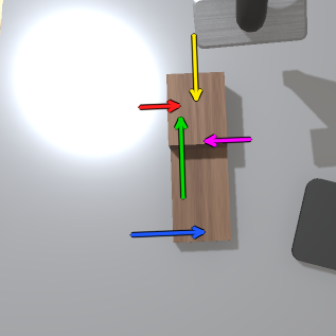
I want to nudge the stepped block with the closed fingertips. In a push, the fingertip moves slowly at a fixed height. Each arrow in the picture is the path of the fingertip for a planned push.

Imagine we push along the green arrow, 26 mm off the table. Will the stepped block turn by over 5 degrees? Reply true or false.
true
